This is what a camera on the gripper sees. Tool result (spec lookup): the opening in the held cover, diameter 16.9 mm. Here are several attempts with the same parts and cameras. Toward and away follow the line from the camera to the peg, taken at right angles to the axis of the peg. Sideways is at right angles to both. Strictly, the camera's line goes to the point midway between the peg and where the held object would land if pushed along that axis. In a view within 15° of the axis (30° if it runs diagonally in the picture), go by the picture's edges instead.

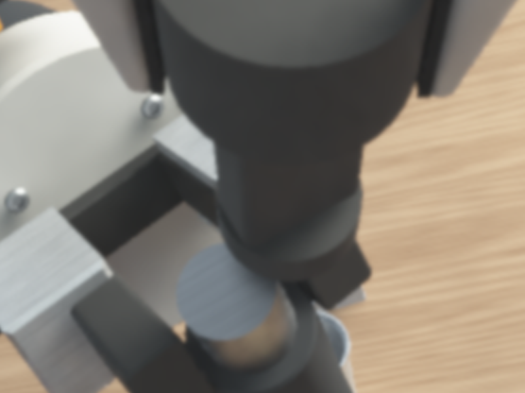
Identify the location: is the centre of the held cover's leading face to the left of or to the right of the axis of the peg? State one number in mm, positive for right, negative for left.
+14.1
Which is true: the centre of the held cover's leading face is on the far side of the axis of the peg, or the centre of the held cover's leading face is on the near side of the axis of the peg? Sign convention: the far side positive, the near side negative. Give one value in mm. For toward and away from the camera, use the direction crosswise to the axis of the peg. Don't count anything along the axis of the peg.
+5.5
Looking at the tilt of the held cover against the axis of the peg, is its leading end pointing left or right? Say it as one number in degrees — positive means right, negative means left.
-9
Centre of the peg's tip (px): (225,290)
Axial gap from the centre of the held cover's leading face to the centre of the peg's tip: 2.0 mm

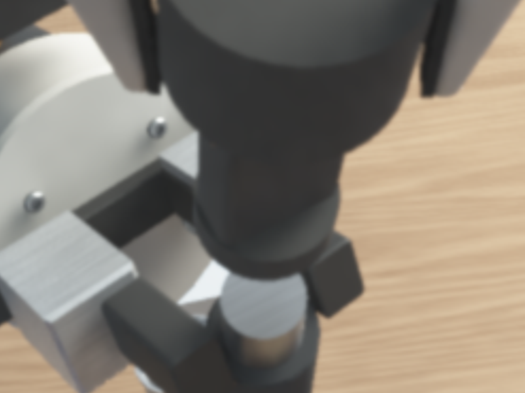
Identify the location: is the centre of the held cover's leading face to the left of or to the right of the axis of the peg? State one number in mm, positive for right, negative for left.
0.0
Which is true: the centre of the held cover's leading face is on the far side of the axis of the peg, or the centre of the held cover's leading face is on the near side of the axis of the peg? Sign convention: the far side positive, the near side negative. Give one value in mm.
+0.3
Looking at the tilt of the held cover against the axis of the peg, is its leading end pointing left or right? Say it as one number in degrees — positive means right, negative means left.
-3
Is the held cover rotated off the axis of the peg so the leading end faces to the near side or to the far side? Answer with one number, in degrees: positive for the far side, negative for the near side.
0
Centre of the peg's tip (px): (263,296)
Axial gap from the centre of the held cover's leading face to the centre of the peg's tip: 36.3 mm
